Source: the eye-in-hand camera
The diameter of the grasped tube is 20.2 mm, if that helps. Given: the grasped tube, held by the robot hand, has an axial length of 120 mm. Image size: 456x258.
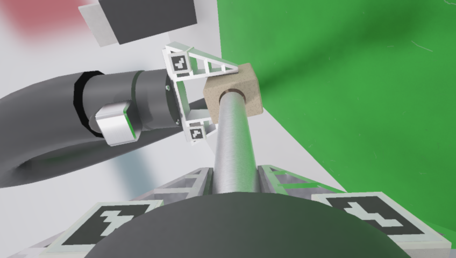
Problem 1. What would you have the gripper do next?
It's lined up and straight, so push it straight in.
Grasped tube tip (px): (232, 103)
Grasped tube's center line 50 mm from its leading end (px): (233, 135)
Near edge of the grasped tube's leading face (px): (231, 91)
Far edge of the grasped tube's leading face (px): (232, 114)
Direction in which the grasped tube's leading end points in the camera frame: [0.00, -0.50, 0.87]
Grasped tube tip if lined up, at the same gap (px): (232, 103)
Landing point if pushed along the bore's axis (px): (232, 101)
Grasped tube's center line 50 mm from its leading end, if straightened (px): (233, 135)
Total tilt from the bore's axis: 0 degrees
